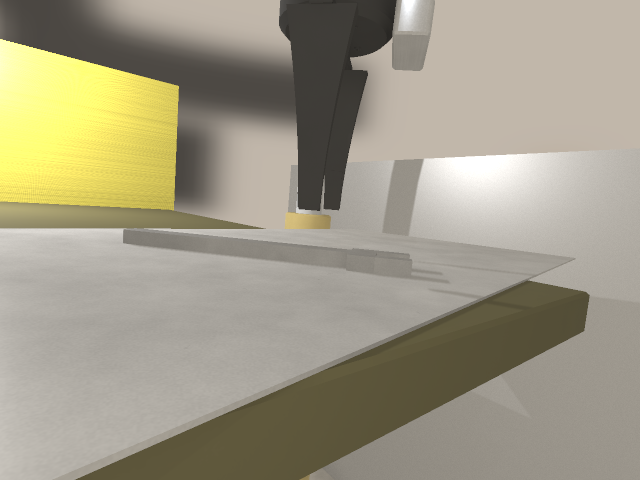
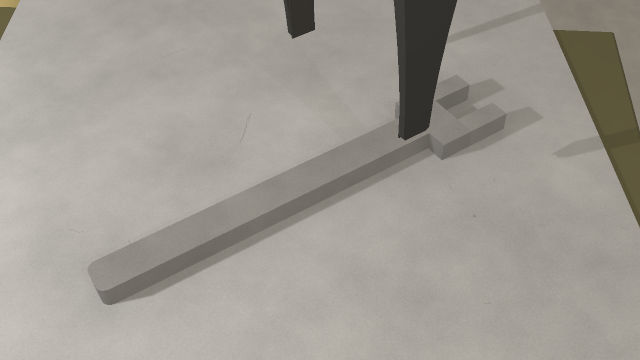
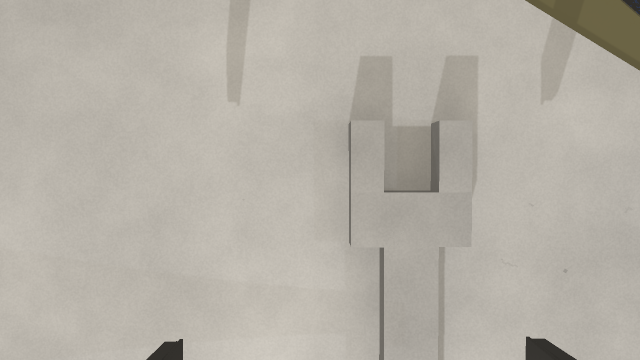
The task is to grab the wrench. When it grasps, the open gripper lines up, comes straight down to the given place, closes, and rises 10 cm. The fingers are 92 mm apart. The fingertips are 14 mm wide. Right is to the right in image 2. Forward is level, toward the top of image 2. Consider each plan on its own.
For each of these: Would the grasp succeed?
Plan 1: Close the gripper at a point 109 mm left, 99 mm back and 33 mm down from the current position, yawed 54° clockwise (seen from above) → No.
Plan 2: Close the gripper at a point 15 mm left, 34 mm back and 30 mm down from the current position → Yes.
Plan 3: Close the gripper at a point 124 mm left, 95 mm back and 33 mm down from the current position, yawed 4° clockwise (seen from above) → No.
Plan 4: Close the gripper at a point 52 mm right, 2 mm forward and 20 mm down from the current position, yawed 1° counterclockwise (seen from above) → No.
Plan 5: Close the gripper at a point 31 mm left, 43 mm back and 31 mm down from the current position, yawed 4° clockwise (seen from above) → Yes.
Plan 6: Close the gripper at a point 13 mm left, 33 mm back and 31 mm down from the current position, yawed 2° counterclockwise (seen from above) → Yes.
